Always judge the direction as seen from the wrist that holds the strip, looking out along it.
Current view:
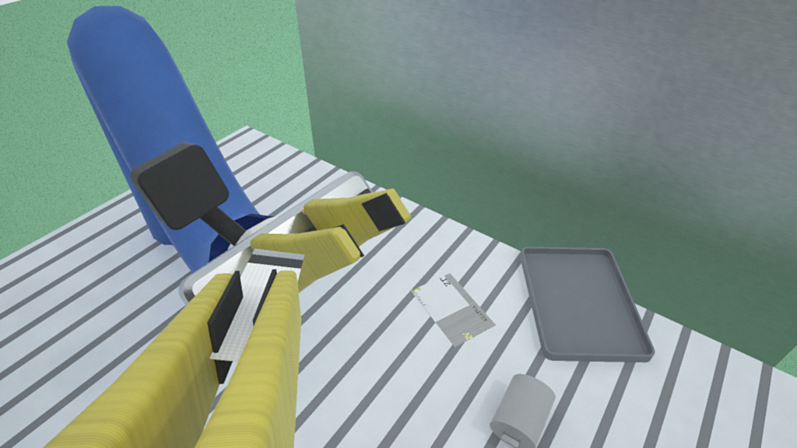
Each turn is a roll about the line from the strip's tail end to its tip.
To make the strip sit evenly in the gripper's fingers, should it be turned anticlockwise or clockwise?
anticlockwise
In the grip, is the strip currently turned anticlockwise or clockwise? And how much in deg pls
clockwise, 10°
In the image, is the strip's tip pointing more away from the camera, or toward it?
away
